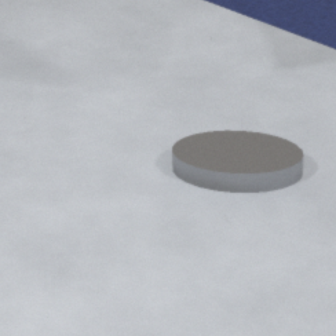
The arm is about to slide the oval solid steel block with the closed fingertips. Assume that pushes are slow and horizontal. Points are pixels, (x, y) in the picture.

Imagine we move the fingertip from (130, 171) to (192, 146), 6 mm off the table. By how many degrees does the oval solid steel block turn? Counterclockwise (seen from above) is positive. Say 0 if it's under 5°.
-25
